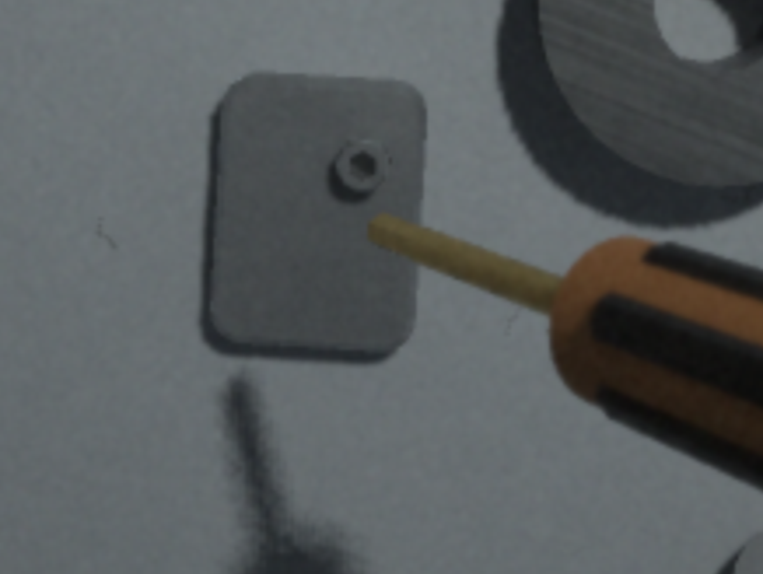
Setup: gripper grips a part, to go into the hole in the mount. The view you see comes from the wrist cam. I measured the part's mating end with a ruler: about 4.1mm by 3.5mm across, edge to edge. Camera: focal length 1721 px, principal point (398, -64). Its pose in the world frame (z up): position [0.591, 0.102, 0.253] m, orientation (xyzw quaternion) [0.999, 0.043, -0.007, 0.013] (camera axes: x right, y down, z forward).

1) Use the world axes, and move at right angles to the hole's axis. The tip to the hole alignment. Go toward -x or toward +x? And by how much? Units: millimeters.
-x, 4 mm

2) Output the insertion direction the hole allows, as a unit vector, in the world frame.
[0.00, 0.00, -1.00]

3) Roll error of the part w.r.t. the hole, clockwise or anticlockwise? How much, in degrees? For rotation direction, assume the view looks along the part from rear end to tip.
Unclear from this view: probably between 8° clockwise and 21° anticlockwise. I'd look again from closer, or from another side.

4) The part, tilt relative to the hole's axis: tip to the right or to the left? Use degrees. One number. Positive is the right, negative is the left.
-30

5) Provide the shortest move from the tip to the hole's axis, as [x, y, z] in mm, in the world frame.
[-3.7, 0.1, 0.0]
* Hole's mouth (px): (362, 166)
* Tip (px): (380, 229)
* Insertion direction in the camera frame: [0.02, -0.03, 1.00]
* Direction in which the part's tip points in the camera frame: [-0.48, -0.03, 0.88]

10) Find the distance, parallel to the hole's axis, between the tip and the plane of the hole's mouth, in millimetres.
Hard to tell when looking along the axis: probably 36 to 61 mm. A side view would help.
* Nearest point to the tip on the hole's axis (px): (348, 225)
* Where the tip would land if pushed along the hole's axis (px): (388, 169)
